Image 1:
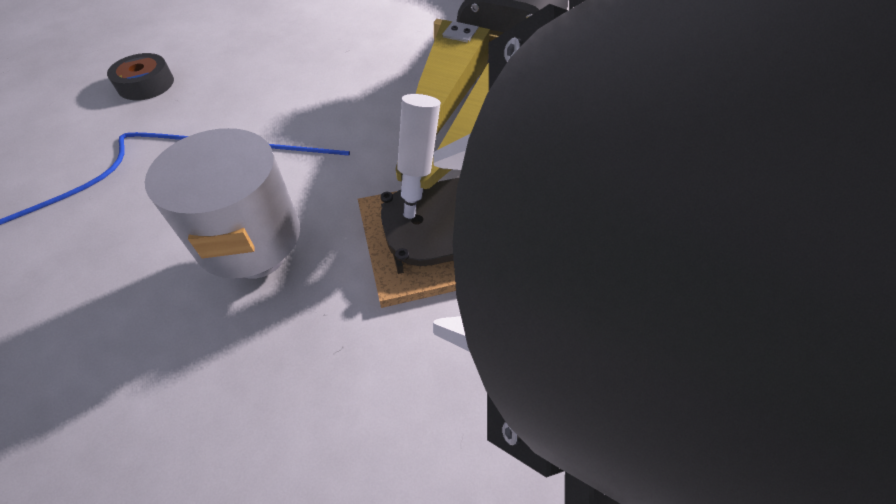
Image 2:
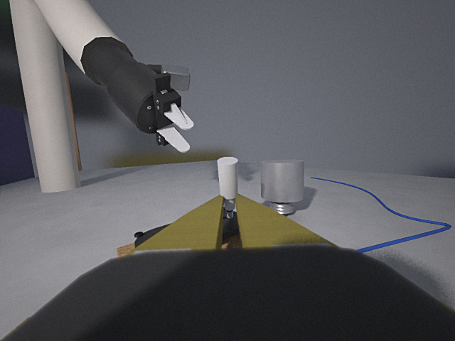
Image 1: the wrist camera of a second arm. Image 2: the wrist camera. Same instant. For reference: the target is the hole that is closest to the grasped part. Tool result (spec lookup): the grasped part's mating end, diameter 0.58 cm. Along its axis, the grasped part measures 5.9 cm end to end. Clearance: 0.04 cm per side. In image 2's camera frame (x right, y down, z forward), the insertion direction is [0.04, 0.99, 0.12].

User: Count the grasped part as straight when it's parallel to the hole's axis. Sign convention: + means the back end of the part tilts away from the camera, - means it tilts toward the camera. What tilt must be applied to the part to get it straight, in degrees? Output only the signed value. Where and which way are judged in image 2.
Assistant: +19
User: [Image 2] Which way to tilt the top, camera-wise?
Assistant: Away from the camera.
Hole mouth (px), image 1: (416, 219)
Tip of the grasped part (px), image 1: (409, 215)
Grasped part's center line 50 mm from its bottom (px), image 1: (419, 119)
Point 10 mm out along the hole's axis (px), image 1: (415, 206)
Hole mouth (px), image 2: (225, 217)
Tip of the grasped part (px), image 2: (230, 216)
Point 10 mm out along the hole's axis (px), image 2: (225, 207)
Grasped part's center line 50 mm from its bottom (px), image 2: (228, 170)
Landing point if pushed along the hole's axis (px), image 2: (230, 217)
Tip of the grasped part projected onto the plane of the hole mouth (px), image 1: (409, 216)
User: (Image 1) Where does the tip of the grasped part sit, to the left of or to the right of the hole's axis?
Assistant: Left
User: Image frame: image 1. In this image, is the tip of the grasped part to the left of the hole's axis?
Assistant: Yes
